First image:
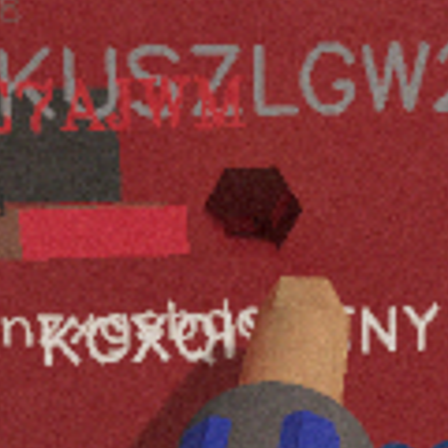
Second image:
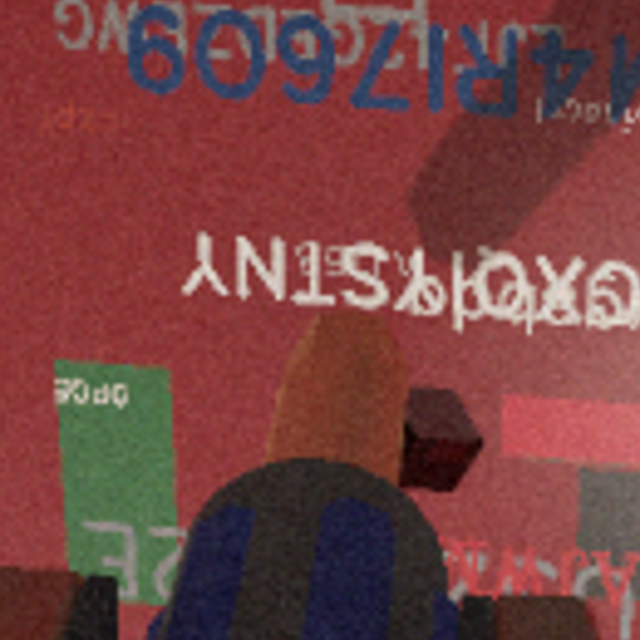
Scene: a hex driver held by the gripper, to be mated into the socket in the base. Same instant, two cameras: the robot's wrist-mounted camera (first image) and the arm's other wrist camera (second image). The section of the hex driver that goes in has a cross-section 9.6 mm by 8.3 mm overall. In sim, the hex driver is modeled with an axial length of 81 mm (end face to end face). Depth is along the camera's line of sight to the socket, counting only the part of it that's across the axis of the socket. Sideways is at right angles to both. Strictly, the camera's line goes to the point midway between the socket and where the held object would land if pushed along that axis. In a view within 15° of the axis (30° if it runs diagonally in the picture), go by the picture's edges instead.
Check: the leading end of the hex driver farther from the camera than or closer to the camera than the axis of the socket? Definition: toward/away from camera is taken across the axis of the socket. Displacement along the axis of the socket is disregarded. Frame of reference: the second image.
Closer
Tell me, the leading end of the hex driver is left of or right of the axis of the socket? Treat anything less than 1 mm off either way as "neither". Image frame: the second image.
Left
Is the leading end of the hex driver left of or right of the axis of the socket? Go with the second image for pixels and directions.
Left
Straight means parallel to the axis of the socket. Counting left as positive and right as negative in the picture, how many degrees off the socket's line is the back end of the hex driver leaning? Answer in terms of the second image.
-9°
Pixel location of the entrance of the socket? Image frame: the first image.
(252, 210)
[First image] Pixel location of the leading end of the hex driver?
(303, 314)
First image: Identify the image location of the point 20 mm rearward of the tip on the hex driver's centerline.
(290, 390)
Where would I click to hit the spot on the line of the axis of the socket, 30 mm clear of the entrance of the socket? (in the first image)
(277, 320)
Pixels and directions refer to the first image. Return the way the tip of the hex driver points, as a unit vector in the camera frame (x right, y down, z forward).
[-0.01, -0.48, 0.88]
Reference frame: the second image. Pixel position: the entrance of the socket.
(422, 438)
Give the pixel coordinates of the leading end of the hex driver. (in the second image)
(349, 360)
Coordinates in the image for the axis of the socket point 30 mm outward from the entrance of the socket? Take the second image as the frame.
(342, 591)
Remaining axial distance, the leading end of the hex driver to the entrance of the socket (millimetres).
6.8 mm
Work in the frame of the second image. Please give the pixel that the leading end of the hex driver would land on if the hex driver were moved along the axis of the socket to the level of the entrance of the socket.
(367, 332)
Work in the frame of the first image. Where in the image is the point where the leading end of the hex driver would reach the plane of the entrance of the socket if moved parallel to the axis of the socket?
(297, 290)
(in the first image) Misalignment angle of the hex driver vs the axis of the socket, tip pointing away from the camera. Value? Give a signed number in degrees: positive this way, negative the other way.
3
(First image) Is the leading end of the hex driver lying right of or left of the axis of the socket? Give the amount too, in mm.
2.5 mm right
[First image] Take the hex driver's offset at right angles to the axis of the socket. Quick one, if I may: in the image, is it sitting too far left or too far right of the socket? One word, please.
right
